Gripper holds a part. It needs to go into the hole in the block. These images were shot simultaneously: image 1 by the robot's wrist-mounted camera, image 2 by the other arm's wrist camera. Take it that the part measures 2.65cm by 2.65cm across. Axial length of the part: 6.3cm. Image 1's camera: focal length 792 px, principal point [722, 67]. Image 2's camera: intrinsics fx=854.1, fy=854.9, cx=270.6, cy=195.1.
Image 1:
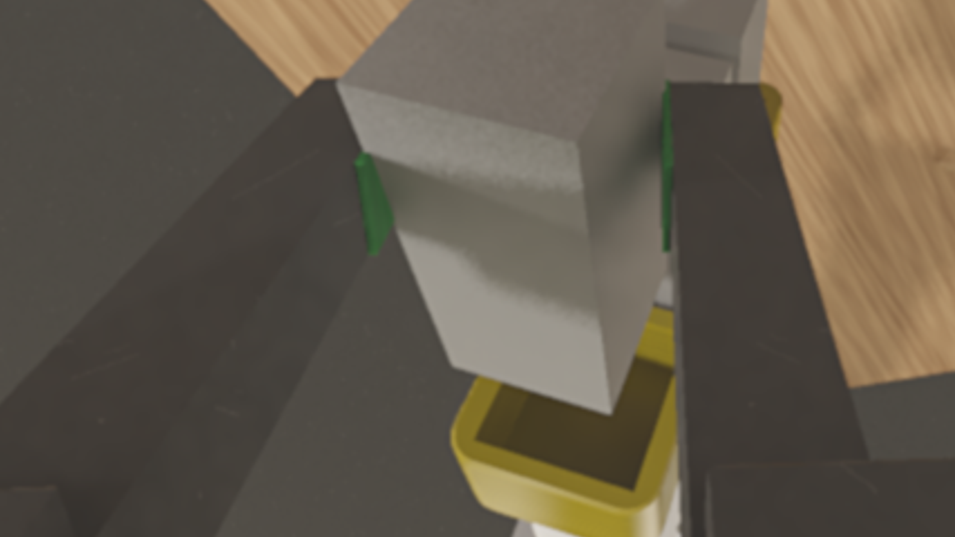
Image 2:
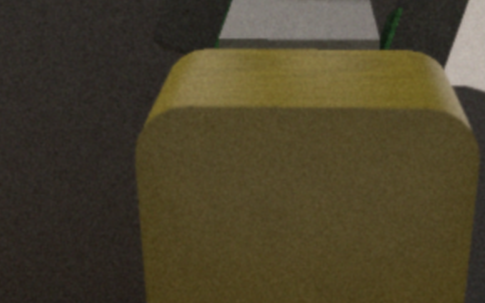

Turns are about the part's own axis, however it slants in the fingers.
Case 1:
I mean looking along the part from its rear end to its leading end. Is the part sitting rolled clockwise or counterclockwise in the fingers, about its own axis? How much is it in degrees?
19° clockwise

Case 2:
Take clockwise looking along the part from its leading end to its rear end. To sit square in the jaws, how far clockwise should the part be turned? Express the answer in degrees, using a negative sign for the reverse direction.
19

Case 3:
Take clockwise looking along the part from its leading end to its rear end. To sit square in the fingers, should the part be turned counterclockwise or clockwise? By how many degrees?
19° clockwise

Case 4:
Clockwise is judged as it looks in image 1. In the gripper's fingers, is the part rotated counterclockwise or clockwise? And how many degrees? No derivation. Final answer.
19° clockwise
